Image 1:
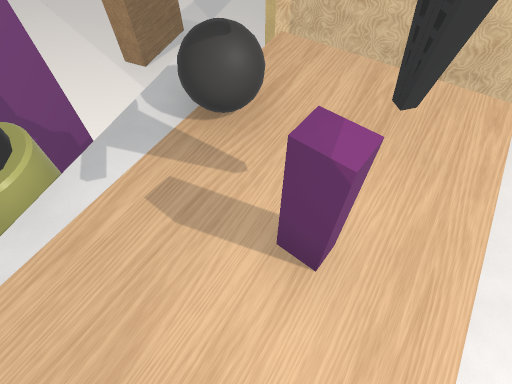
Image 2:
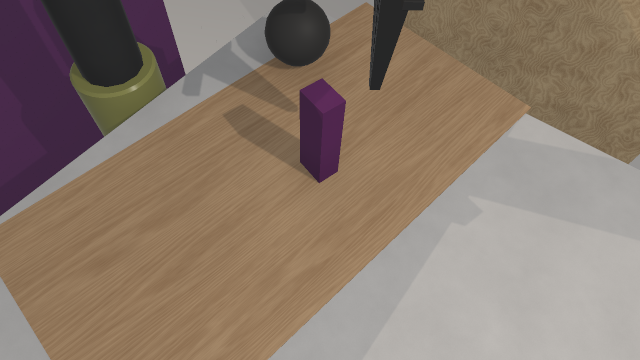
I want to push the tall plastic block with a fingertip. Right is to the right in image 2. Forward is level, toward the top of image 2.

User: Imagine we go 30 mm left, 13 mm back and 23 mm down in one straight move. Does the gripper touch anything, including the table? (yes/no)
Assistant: yes
